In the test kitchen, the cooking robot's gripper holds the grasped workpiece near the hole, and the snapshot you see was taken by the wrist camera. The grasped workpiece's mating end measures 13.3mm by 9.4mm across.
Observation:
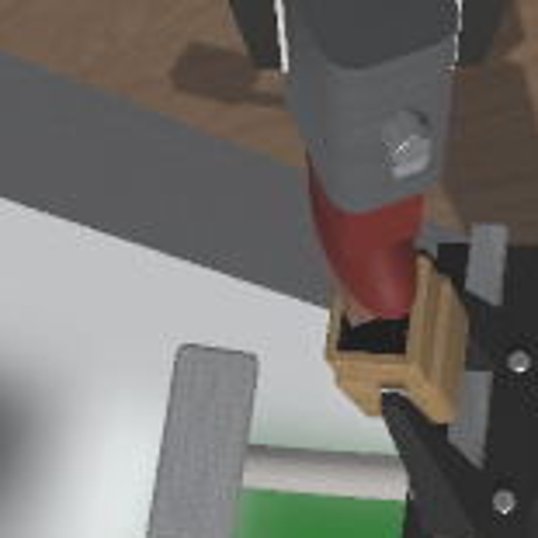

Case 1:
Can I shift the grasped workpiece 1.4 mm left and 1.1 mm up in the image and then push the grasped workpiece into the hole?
Not yet. Swing the grasped workpiece's back end 14° left and 4° down in the image, pivoting on its tip. Roll it 30° clockwise, as seen from its back end. Then make that move, and guide it straight in.

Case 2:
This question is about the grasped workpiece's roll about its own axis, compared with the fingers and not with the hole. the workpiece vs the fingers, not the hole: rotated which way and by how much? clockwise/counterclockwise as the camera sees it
counterclockwise, 21°

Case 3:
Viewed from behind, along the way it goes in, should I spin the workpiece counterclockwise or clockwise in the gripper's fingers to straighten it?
clockwise

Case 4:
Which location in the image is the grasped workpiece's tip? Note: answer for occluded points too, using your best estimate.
[363, 284]

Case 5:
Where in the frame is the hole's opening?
[376, 308]

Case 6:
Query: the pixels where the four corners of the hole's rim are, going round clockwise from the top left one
[351, 267], [412, 269], [402, 351], [339, 347]

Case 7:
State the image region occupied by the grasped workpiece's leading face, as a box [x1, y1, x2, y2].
[324, 243, 403, 326]

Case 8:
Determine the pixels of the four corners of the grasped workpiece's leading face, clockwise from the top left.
[324, 261], [374, 243], [403, 307], [352, 326]

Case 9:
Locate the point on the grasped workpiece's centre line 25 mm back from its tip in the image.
[363, 212]

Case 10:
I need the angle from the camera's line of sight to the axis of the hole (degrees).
23

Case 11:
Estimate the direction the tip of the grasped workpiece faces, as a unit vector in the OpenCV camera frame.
[0.04, 0.36, 0.93]

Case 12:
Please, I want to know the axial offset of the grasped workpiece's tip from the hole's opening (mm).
15.2

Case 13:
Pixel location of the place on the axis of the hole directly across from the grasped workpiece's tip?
[355, 278]

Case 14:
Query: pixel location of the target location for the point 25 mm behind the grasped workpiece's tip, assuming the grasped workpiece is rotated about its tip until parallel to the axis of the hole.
[322, 226]

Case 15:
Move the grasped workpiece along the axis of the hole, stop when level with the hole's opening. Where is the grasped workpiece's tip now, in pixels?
[384, 314]
